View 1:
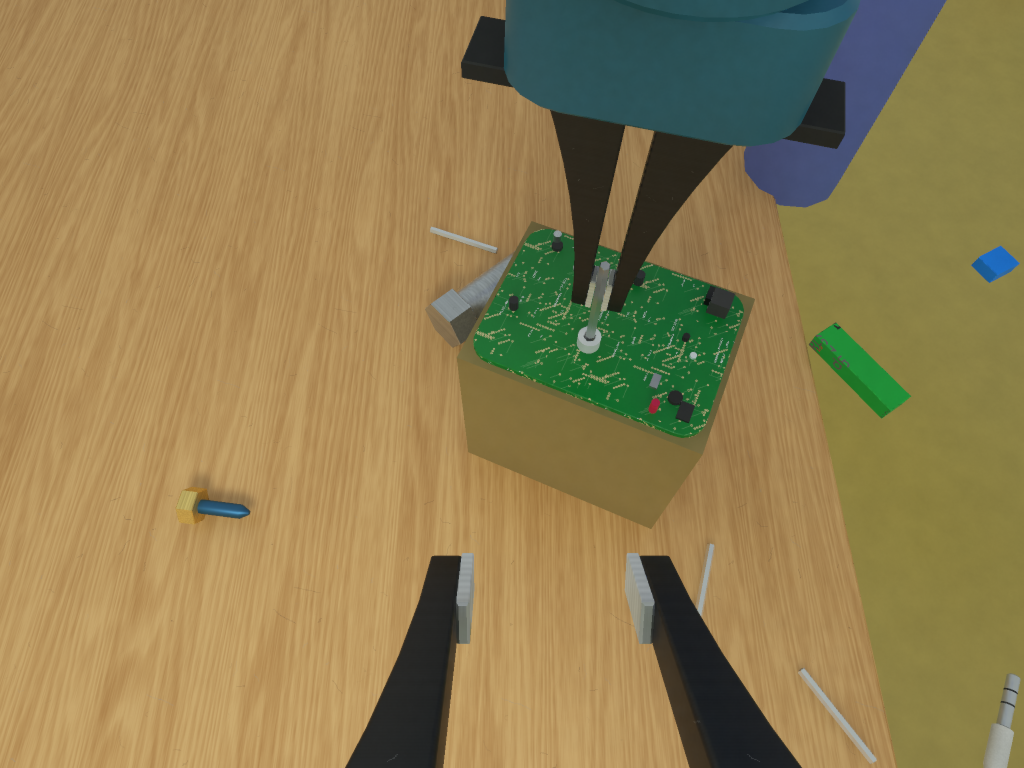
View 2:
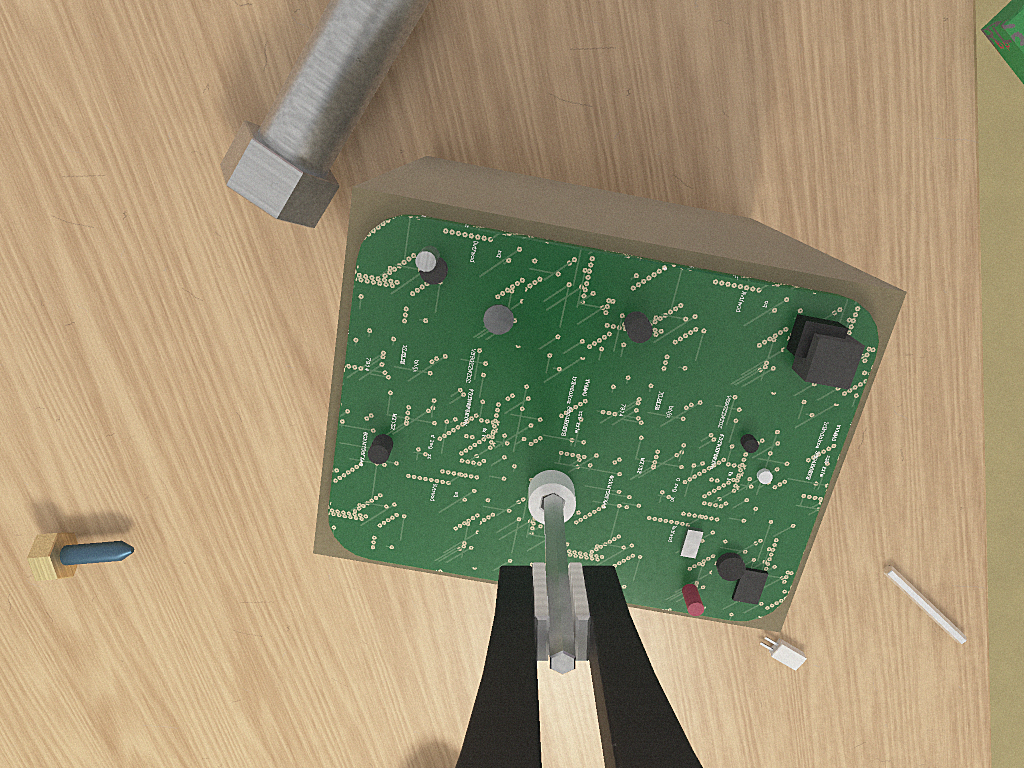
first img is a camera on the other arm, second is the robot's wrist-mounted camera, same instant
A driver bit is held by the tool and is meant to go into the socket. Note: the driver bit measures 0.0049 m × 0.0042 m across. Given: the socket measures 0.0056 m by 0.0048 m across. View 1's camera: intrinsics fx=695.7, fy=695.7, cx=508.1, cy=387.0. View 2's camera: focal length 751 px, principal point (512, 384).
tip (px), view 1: (590, 334)
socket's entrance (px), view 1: (589, 336)
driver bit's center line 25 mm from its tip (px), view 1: (596, 305)
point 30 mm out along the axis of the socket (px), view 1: (597, 300)
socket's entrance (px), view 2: (552, 504)
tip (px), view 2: (552, 502)
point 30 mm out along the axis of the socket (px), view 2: (556, 581)
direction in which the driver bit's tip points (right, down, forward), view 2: [0.02, -0.34, 0.94]
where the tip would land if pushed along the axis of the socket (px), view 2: (552, 502)
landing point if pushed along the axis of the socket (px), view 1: (590, 335)
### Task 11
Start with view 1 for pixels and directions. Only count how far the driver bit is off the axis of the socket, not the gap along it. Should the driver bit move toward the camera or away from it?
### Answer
toward
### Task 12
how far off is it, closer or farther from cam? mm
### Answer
farther, 0.7 mm
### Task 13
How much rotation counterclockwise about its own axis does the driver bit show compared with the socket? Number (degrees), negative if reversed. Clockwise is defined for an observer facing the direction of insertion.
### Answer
+10
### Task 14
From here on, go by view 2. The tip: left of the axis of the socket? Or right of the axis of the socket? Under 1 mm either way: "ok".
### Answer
ok
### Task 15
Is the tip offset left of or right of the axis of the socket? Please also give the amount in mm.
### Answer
0.2 mm right
